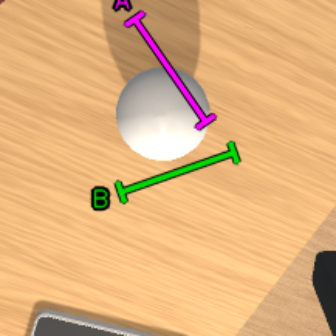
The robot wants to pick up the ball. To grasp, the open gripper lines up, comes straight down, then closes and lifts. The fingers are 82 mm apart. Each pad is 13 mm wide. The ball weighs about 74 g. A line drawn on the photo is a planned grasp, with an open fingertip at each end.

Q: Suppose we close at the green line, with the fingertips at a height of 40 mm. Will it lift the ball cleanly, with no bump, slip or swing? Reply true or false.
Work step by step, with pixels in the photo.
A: Open fingertips: [121, 192] and [233, 152]
Way in: clear.
Between the pads: nothing. They close 5 mm to the side of it.
Answer: false
